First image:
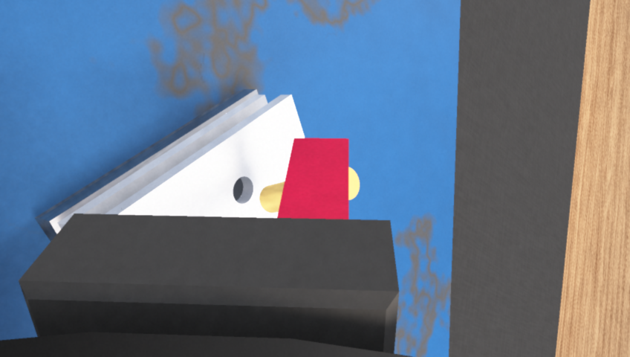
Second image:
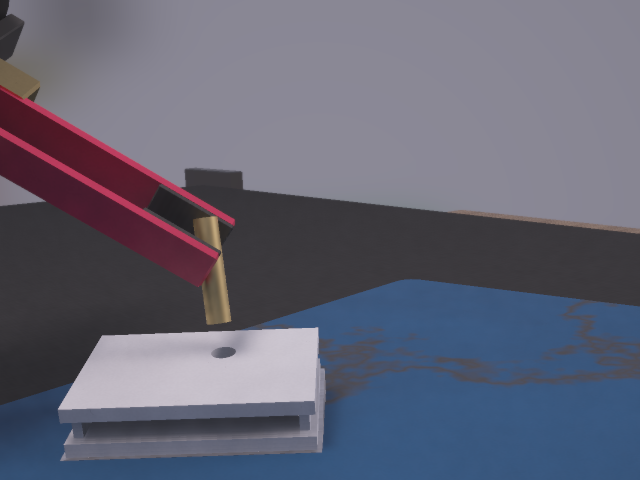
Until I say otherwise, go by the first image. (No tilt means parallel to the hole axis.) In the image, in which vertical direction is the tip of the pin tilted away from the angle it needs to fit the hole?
Down

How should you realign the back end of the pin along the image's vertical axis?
Tilt it down

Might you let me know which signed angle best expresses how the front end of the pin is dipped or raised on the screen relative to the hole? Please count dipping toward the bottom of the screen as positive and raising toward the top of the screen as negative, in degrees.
+11°

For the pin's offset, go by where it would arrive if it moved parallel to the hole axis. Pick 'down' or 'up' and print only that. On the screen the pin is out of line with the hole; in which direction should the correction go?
up

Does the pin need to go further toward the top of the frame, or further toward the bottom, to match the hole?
Further toward the top

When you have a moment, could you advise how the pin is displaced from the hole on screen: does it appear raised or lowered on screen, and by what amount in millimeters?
Lowered, 1.1 mm

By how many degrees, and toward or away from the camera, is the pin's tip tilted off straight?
17 degrees, away from the camera.
